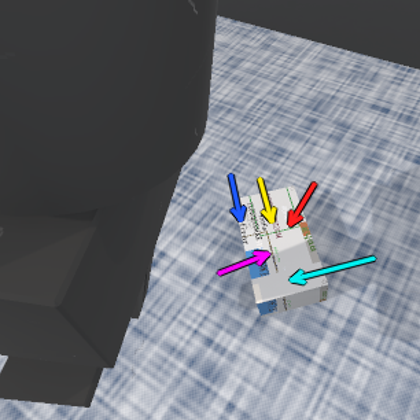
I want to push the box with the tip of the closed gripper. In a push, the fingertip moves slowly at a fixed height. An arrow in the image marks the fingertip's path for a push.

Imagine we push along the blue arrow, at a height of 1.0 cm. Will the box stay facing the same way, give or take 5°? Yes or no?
No

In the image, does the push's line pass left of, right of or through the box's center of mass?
Left of it

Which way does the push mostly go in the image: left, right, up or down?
down

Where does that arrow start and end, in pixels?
From (230, 175) to (240, 219)
